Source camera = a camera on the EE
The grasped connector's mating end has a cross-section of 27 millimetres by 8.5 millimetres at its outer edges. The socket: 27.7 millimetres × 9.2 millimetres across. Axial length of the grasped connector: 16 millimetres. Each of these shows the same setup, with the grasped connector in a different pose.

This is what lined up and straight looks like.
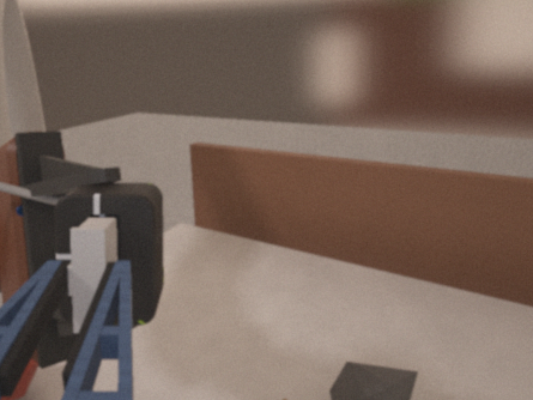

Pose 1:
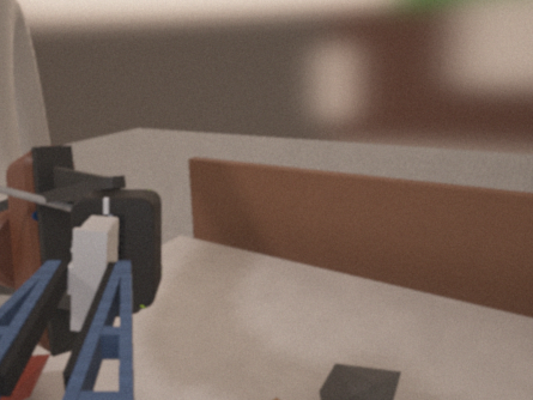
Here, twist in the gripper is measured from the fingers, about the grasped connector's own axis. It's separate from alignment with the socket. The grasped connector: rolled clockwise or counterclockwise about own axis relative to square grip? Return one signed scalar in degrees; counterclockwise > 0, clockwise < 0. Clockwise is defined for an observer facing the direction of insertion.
-4

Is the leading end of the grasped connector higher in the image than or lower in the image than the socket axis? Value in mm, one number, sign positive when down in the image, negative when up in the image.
-6.3

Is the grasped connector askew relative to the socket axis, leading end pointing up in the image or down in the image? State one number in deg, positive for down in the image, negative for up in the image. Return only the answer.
-5

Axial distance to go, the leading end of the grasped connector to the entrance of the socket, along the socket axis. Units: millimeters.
29.1 mm
